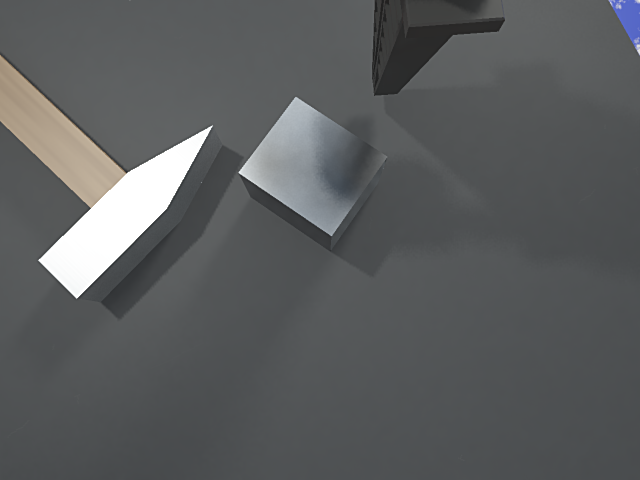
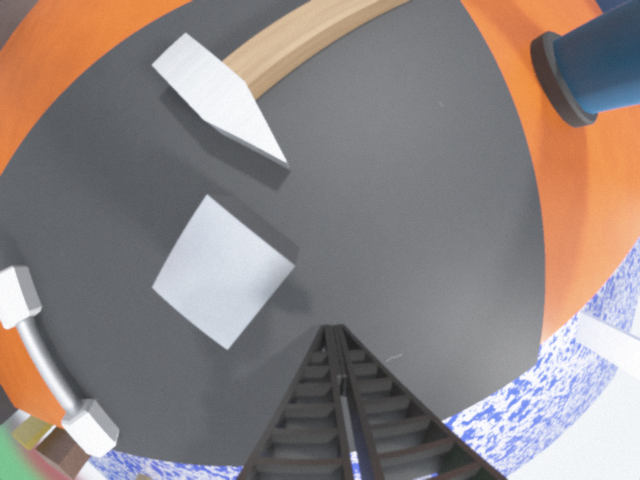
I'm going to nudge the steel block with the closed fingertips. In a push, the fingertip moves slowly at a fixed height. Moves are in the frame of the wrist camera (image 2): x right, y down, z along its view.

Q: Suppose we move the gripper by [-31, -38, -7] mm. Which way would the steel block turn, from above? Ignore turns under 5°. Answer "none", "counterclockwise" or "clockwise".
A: counterclockwise
